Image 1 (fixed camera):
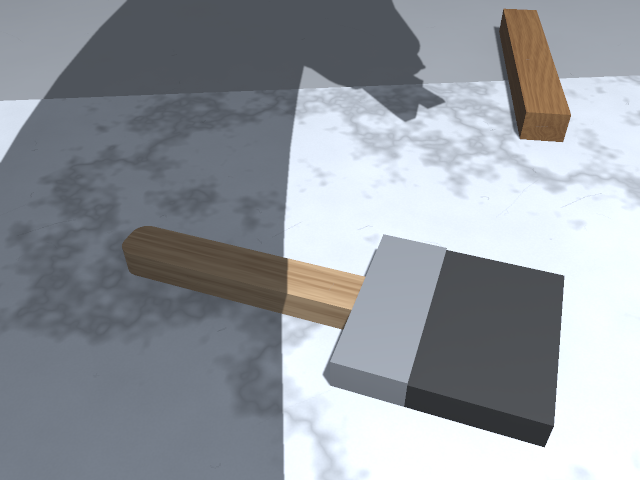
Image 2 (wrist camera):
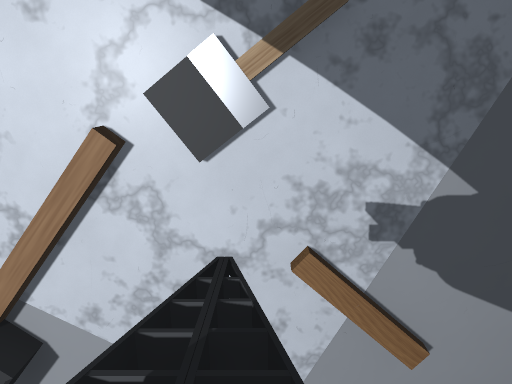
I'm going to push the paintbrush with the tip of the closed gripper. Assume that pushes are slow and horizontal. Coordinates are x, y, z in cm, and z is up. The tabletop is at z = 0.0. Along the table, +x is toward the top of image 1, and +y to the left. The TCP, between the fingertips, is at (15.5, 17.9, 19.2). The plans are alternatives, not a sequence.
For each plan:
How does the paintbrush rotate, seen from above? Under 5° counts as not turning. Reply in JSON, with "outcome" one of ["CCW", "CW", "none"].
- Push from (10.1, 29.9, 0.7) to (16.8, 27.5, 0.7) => {"outcome": "CW"}
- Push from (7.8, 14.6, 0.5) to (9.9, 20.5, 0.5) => {"outcome": "none"}
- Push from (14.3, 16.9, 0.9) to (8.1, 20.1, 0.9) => {"outcome": "CW"}
